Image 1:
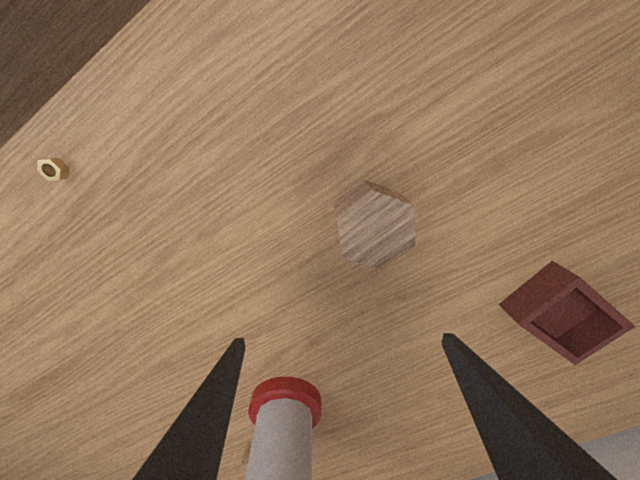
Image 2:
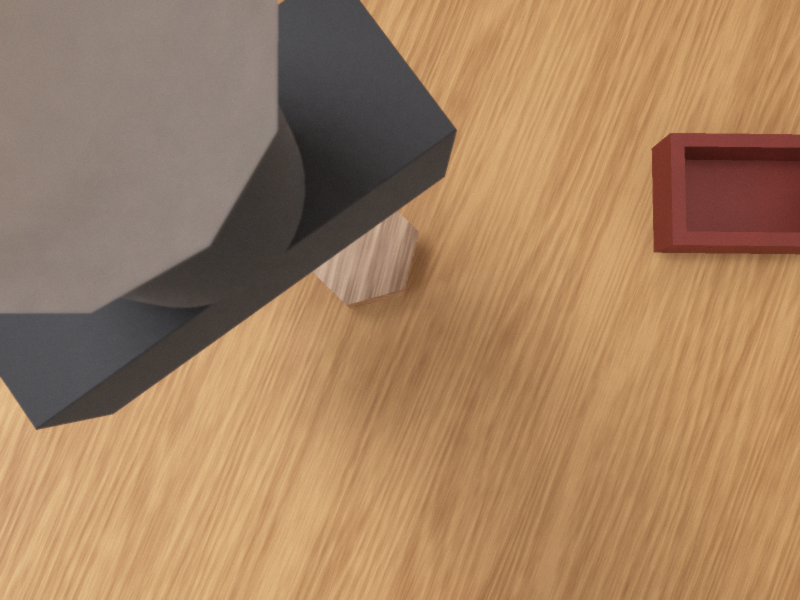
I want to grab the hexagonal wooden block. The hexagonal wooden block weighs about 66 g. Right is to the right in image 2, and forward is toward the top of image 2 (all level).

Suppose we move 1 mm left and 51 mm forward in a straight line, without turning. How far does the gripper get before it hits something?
All the way
